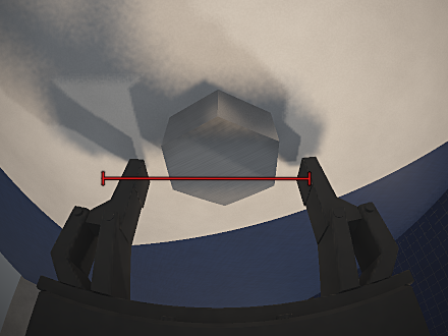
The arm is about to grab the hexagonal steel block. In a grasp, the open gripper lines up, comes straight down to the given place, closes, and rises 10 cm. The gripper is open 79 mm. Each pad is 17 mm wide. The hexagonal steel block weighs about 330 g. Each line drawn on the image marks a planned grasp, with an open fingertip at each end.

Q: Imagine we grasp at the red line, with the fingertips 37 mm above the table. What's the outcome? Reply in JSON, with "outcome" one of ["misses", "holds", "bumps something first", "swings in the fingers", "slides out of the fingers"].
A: {"outcome": "misses"}
